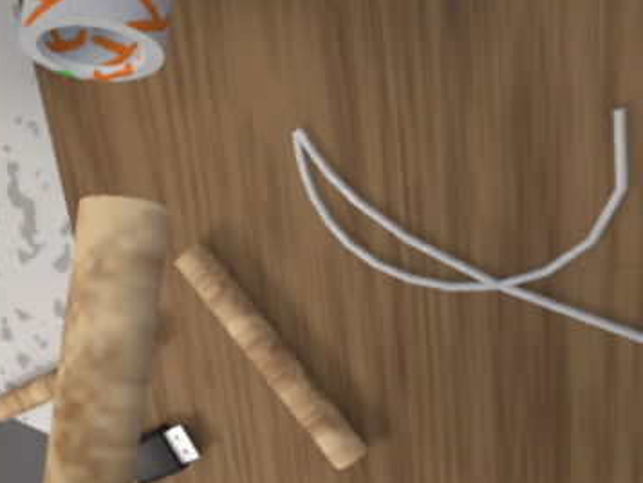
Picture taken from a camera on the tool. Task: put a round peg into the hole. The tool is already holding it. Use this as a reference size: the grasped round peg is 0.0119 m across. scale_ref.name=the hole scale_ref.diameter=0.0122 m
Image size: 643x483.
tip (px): [125, 207]
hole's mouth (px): [91, 51]
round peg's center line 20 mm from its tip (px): [104, 363]
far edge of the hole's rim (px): [90, 71]
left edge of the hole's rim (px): [42, 45]
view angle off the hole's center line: 68°
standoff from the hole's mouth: 18 mm
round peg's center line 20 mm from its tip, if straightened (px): [104, 363]
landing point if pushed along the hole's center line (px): [145, 63]
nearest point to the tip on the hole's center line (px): [72, 198]
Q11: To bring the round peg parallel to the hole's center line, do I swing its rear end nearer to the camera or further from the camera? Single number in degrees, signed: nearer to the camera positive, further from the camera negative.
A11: 0
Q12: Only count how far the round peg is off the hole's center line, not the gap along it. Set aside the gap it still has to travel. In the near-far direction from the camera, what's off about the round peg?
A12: It's too far from the camera.
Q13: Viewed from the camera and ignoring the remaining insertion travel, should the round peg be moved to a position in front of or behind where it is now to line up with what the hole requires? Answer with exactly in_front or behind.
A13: in_front
